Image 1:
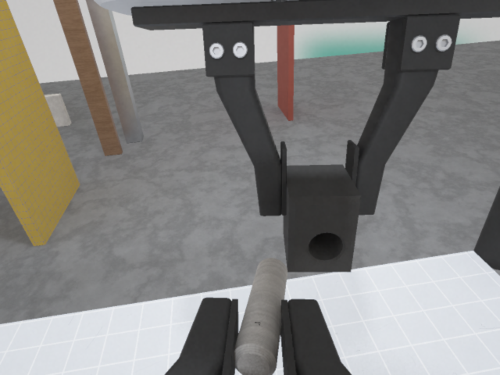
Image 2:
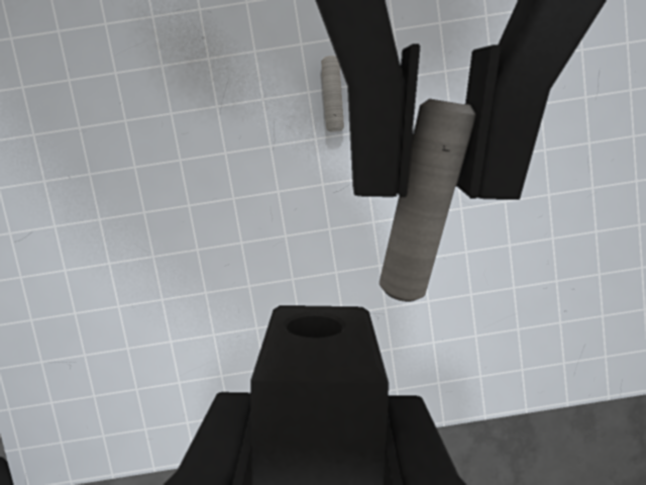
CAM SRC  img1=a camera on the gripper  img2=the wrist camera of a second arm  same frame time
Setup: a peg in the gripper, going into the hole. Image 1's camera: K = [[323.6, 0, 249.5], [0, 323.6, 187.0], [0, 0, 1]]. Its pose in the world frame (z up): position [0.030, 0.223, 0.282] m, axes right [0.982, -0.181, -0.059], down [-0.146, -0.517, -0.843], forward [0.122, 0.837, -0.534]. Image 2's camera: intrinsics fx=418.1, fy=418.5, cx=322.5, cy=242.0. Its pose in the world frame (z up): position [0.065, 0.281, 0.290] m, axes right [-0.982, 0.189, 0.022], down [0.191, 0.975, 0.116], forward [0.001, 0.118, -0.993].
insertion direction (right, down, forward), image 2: [-0.02, 0.98, 0.22]
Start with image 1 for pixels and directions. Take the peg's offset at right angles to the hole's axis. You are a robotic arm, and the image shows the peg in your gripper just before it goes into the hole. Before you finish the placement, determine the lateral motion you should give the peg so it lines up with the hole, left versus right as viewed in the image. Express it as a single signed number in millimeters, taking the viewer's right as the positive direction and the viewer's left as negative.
+22 mm
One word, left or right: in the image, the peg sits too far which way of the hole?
left
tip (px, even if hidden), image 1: (272, 269)
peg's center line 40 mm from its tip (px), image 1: (256, 350)
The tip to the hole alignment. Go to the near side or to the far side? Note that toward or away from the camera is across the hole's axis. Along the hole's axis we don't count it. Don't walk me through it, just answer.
near side
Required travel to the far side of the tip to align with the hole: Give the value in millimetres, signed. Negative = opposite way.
-2
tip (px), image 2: (400, 293)
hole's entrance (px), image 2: (314, 323)
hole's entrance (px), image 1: (325, 248)
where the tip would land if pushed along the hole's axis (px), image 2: (399, 317)
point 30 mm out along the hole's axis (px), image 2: (316, 198)
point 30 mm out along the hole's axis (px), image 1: (343, 307)
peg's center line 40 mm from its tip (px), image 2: (442, 128)
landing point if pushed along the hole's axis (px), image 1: (272, 258)
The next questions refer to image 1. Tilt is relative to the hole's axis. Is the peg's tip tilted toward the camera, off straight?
No.
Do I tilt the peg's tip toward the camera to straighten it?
Yes.
